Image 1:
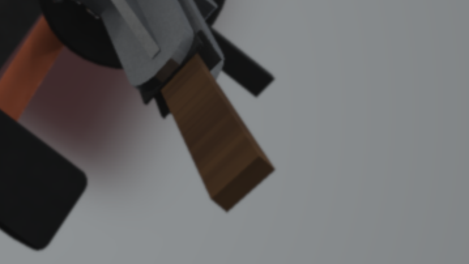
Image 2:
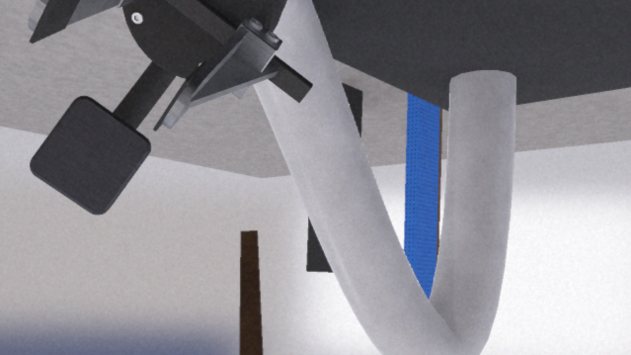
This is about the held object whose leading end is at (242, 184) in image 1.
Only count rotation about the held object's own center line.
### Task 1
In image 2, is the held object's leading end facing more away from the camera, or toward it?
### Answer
Away
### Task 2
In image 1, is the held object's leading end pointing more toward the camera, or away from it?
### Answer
Toward
